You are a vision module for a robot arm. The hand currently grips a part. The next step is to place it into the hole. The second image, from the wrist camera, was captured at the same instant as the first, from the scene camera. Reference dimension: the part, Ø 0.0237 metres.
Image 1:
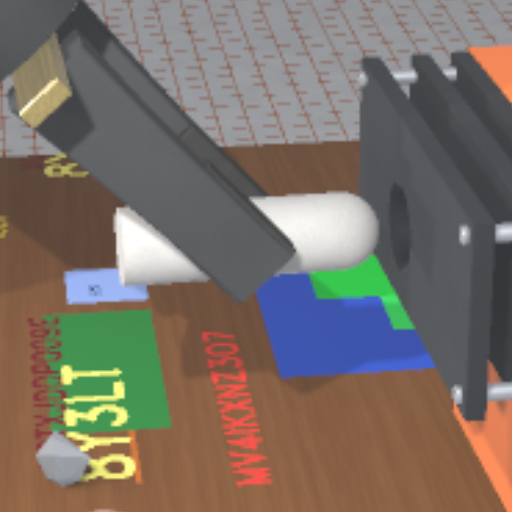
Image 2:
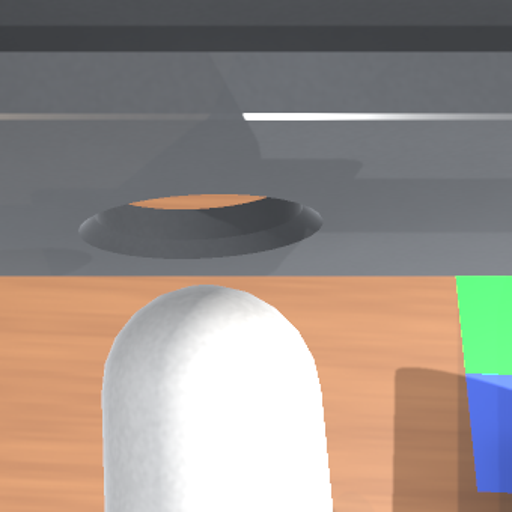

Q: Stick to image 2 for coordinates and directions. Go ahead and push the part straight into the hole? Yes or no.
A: Yes. It's lined up and straight, so push it straight in.
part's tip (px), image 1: [377, 228]
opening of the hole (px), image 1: [399, 226]
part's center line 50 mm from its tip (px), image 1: [215, 240]
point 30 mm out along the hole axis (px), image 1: [303, 233]
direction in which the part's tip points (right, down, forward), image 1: [0.98, -0.07, 0.18]
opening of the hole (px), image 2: [198, 230]
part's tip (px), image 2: [202, 289]
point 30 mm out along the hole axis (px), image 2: [214, 503]
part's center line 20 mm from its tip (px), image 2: [214, 473]
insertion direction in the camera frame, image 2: [0.00, -0.94, 0.34]
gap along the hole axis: 0.0070 m
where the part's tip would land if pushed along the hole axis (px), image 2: [199, 230]
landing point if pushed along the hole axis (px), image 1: [399, 226]
